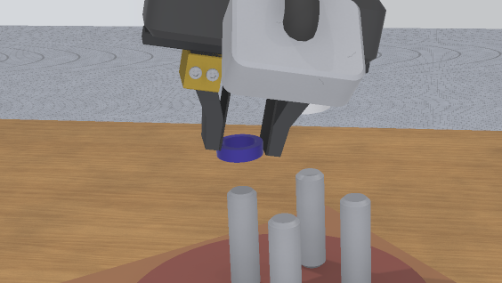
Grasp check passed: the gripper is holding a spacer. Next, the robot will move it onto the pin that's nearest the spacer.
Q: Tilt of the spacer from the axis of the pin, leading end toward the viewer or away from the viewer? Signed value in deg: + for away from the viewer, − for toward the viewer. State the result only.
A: 0.0
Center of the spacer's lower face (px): (240, 154)
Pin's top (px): (241, 190)
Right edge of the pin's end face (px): (252, 189)
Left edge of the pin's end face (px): (230, 190)
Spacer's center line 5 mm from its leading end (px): (239, 144)
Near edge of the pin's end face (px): (241, 194)
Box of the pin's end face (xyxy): [230, 185, 252, 194]
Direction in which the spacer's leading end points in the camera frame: [0.03, 0.97, 0.24]
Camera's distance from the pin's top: 44.7 cm
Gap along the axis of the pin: 19.1 mm
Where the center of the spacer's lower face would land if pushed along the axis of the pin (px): (241, 190)
